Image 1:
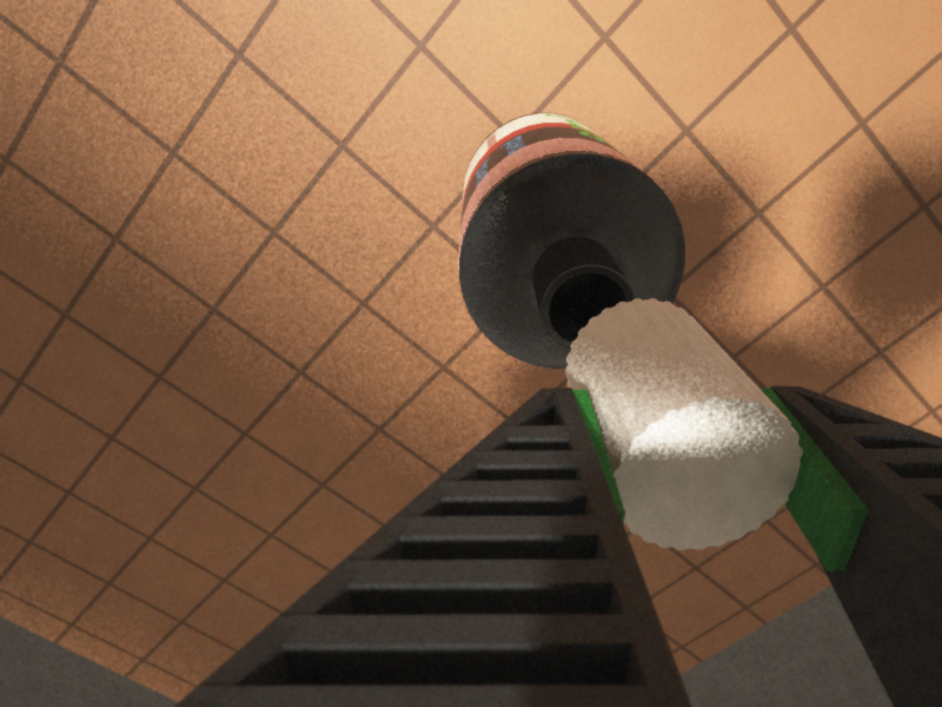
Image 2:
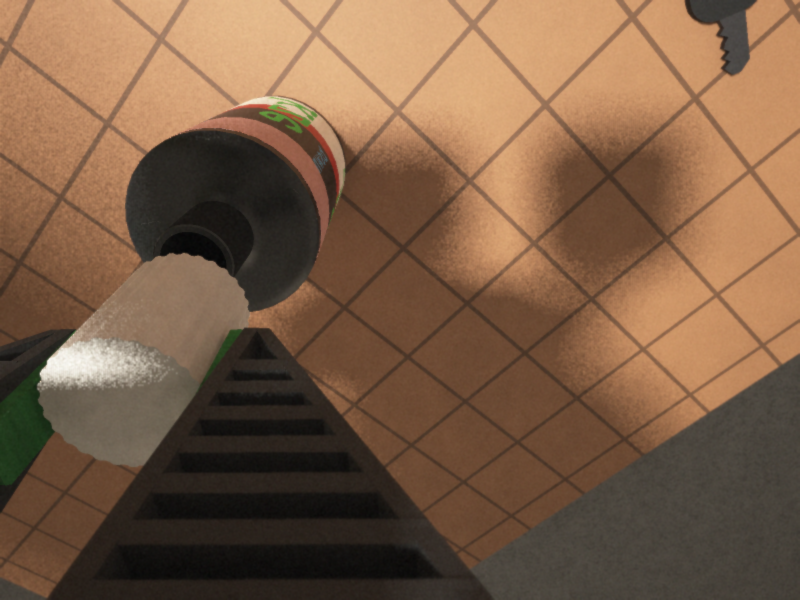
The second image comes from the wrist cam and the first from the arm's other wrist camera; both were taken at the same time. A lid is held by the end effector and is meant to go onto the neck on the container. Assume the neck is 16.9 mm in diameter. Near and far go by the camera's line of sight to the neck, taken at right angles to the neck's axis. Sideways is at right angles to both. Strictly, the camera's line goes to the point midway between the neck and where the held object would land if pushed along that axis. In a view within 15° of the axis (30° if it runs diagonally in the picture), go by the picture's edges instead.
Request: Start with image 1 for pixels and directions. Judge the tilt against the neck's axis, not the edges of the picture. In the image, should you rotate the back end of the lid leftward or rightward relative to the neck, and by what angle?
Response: Leftward, 3°

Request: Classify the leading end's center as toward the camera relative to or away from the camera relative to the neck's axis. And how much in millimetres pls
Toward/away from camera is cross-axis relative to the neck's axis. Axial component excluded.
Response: 3.8 mm away

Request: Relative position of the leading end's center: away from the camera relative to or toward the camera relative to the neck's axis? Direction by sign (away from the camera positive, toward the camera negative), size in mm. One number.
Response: 3.8

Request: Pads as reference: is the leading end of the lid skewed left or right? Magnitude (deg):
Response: 3 degrees left
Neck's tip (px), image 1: (587, 309)
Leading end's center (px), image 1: (635, 363)
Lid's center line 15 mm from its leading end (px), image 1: (668, 416)
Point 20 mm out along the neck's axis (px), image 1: (609, 363)
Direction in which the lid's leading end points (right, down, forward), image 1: [-0.05, -0.46, 0.89]
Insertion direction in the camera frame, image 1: [0.00, -0.46, 0.89]
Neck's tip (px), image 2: (193, 262)
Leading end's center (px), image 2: (188, 308)
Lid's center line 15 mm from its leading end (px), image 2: (159, 353)
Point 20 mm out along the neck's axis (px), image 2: (152, 308)
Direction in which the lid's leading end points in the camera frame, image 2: [-0.05, -0.46, 0.89]
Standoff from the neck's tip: 16.8 mm
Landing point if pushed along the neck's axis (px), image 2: (217, 271)
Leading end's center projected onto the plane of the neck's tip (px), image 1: (613, 319)

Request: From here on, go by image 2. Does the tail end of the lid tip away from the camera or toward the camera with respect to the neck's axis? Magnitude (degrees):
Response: 3 degrees toward
